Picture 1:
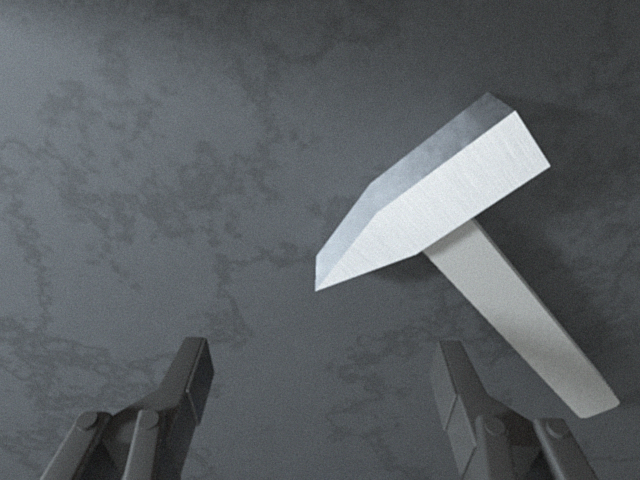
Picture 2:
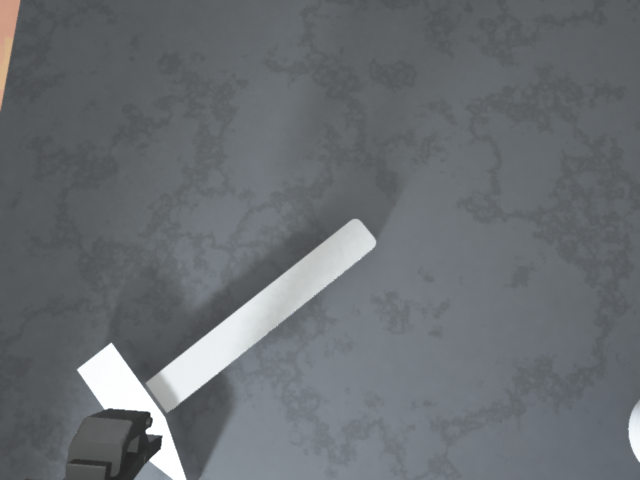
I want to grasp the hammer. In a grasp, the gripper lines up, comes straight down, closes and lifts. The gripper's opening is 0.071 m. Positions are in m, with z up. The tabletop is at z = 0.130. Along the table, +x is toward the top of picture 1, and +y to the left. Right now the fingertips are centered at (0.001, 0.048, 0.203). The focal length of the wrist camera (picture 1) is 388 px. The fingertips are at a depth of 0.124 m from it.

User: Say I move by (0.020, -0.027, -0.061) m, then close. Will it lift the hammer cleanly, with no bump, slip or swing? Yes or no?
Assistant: No

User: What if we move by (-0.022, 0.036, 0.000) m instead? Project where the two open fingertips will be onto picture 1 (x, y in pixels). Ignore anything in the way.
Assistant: (118, 396) and (319, 399)

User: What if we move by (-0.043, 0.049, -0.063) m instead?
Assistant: (159, 312) and (295, 314)

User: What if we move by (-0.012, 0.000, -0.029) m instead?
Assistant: (233, 318) and (411, 320)

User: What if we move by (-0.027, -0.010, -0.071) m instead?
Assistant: (273, 279) and (412, 281)

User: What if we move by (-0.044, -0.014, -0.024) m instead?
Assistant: (272, 380) and (436, 382)

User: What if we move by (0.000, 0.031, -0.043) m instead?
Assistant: (160, 271) and (332, 273)
